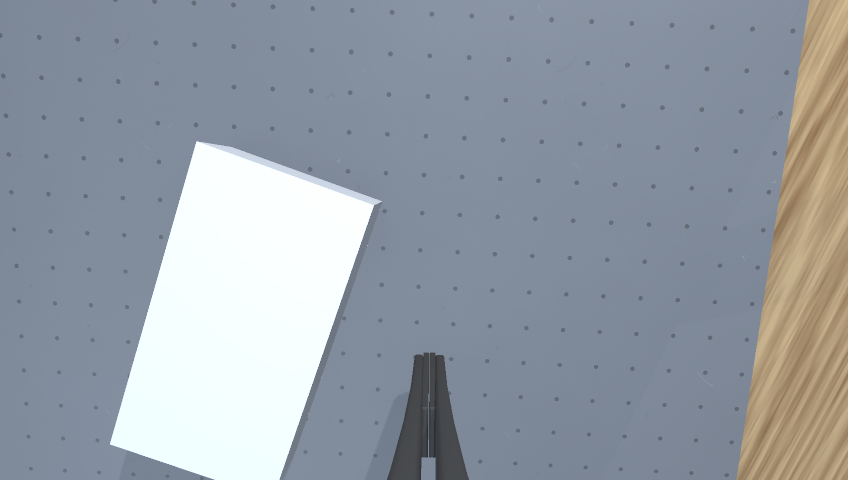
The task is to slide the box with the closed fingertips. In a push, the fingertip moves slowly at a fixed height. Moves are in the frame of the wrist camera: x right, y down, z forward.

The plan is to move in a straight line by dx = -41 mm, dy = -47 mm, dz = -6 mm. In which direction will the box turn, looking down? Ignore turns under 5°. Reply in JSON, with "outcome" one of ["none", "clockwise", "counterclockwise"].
{"outcome": "counterclockwise"}

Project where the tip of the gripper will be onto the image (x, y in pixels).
[304, 238]
